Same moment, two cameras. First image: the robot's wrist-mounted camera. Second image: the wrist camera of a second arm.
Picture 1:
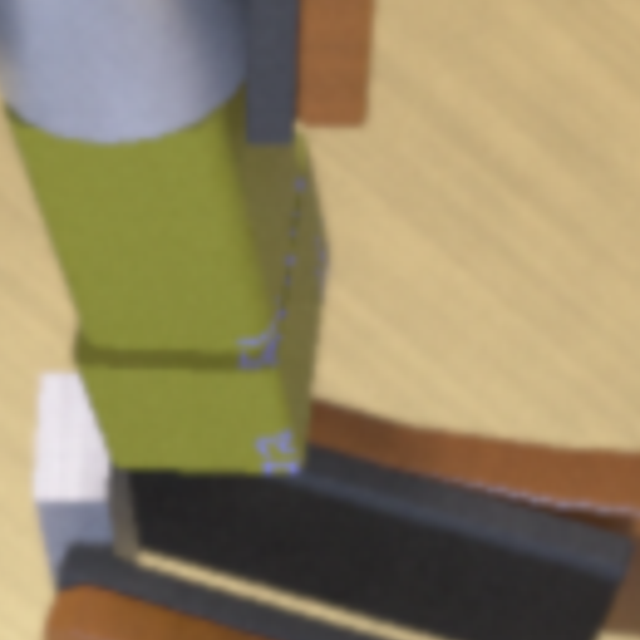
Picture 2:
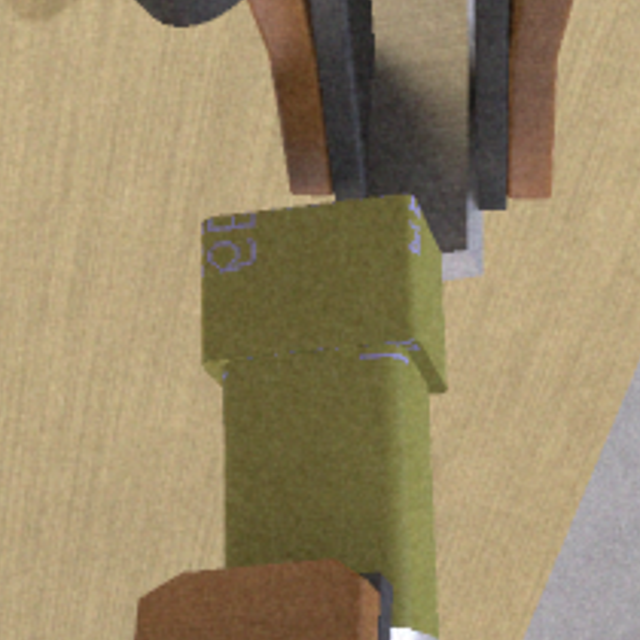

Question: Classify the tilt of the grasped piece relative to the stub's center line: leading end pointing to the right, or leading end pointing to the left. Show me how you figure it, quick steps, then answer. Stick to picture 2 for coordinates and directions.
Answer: Leading end at (324, 236)
20 mm back along its center line: (330, 484)
If it were straight, that would be at (316, 476)
The difference has a component of 13.7 px to the right
At about 13.66 px/mm, that's 13.7 / 13.66 = 1.0 mm
Its rear end leans asin(1.0 / 20) = 3° that way, so its leading end points to the left
So: Left
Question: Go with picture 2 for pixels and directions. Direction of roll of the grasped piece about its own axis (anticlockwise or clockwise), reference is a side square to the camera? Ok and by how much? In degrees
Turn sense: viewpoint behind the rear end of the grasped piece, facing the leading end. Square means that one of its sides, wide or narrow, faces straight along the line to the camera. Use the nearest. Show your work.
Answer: Across its leading end, its midline runs from (222, 248) to (428, 223)
Square to the camera, that would run from (217, 237) to (430, 234)
So it's rolled about 14° anticlockwise
So: 14° anticlockwise
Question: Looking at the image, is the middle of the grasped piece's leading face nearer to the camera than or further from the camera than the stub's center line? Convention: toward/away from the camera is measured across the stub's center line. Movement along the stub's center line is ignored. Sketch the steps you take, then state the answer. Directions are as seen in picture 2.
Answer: Picture 2: leading end at (324, 236), stub at (423, 270)
Picture 1: leading end at (221, 354), stub at (73, 436)
Let g be the gap along the axis, d the offset away from picture 2's camera, and s the offset to the right in picture 2
s ≈ -7.8 mm
In picture 2 it looks -2.5 mm out along the axis: 0.88 g + 0.48 d + 0.01 s = -2.5
In picture 1 it looks 9.7 mm across the axis (right is positive): -0.86 d - 0.52 s = 9.7
Solving: g = 0.8 mm, d = -6.6 mm
So: Nearer
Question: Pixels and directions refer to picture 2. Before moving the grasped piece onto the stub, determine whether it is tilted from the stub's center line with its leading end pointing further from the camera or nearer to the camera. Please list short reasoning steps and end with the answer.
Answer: Leading end at (324, 236)
20 mm back along its center line: (330, 484)
If it were straight, that would be at (316, 476)
The difference has a component of 8.9 px further from the camera
At about 5.14 px/mm, that's 8.9 / 5.14 = 1.7 mm
Its rear end leans asin(1.7 / 20) = 5° that way, so its leading end points nearer to the camera
So: Nearer
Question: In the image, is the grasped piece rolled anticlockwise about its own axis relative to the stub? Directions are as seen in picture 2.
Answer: No
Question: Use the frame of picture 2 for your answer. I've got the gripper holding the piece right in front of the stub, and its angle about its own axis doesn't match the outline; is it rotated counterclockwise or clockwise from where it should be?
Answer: It's rotated 6° clockwise from where it should be.
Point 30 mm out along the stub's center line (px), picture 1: (17, 131)
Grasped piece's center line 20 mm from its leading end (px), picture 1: (167, 161)
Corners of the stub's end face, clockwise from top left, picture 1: (41, 374), (112, 374), (106, 499), (33, 499)
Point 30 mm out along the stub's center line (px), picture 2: (420, 624)
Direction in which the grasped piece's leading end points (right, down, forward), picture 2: [-0.05, -0.96, 0.29]
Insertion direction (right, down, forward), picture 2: [0.00, -0.93, 0.38]
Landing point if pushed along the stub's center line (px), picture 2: (324, 226)
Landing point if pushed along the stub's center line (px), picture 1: (221, 362)
